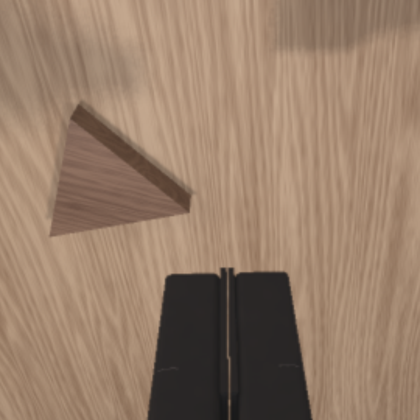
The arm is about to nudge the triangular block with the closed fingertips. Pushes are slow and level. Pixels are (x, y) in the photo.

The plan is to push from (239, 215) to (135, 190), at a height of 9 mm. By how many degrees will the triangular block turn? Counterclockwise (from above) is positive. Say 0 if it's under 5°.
0
